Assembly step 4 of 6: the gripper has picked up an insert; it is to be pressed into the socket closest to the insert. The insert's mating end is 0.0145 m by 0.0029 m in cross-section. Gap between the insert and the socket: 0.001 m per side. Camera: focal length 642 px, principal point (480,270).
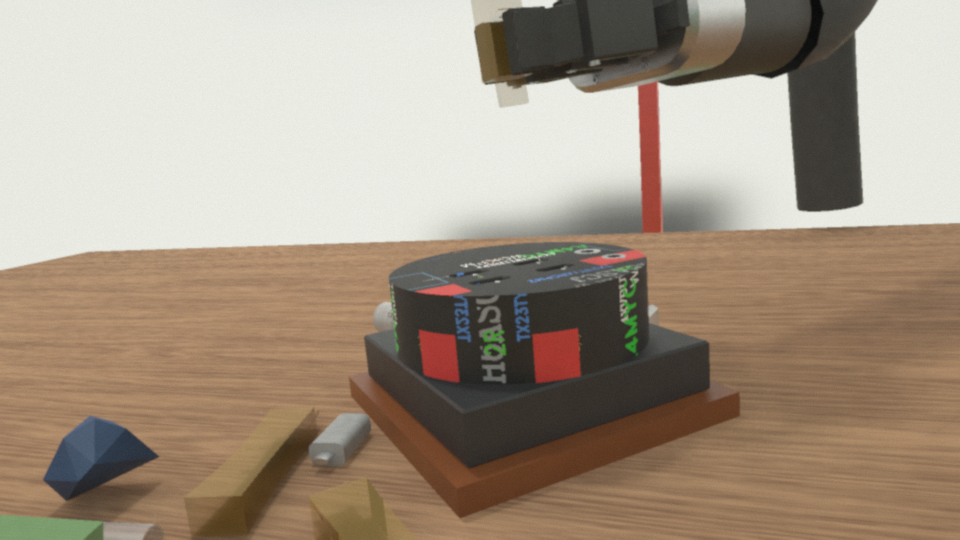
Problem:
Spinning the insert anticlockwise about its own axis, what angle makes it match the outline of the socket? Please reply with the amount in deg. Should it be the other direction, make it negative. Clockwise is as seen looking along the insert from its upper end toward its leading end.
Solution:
-2

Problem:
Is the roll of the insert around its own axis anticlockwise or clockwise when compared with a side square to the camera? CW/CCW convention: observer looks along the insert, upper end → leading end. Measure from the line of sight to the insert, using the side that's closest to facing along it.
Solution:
anticlockwise

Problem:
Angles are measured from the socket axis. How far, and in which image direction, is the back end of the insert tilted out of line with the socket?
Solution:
6° to the left

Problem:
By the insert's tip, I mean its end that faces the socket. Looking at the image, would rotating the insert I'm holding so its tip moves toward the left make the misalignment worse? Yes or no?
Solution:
No

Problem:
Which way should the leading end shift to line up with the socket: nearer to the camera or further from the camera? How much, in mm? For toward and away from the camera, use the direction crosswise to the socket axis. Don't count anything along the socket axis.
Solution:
Unclear from this view: probably between 8.0 mm nearer and 3.0 mm further. I'd look again from closer, or from another side.

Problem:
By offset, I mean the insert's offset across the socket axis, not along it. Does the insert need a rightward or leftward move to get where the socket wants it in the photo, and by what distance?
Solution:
Rightward, 2.3 mm

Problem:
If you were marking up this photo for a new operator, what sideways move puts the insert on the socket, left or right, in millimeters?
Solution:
Right, 2.3 mm

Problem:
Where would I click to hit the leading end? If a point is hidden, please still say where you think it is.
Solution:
(514,105)

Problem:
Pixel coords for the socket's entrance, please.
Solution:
(530,261)

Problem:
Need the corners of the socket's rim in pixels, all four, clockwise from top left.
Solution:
(512,264), (543,258), (549,259), (517,265)

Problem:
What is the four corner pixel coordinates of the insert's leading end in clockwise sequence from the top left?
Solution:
(499,108), (502,107), (529,102), (525,103)

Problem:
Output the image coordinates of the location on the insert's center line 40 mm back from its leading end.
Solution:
(497,9)

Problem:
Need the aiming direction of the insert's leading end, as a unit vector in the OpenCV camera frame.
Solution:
[0.19, 0.97, 0.17]

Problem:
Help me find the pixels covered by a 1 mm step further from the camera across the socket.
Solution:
0.4

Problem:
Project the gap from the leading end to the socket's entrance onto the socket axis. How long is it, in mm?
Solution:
68.6 mm

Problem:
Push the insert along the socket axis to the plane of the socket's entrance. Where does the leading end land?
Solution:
(525,260)
